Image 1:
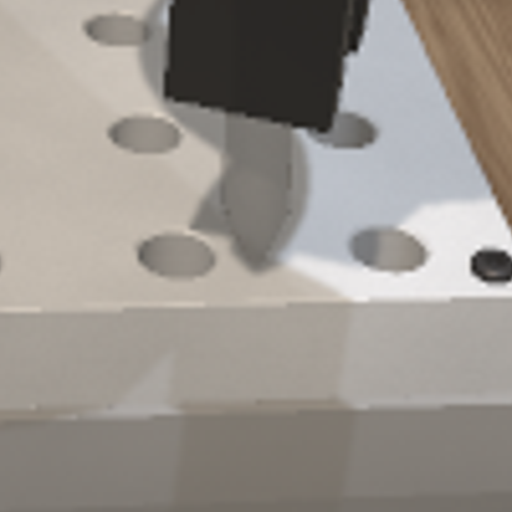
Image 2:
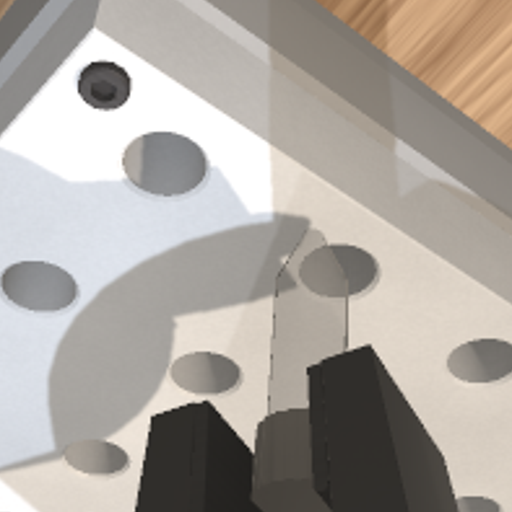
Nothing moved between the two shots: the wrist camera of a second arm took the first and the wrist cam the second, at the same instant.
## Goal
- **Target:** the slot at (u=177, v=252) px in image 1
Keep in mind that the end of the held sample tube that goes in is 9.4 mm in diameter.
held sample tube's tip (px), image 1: (254, 259)
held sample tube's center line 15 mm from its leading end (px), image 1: (257, 167)
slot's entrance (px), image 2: (337, 274)
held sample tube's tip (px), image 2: (313, 233)
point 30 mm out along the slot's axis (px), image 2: (349, 449)
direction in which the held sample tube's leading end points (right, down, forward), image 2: [0.07, -0.75, 0.66]
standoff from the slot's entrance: 2.7 mm
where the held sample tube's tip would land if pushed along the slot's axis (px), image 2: (312, 220)
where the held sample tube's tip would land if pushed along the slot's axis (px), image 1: (252, 274)

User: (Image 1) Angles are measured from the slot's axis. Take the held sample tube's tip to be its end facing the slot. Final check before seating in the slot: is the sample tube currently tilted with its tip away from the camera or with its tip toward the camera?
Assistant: It is tilted with its tip 7° toward the camera.

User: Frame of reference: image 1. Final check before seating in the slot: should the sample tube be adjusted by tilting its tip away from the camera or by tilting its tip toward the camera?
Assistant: It should be adjusted by tilting its tip 7° away from the camera.

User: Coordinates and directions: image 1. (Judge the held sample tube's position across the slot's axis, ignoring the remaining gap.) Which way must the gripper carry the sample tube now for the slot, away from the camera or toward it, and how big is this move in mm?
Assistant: Away from the camera, 3.2 mm.
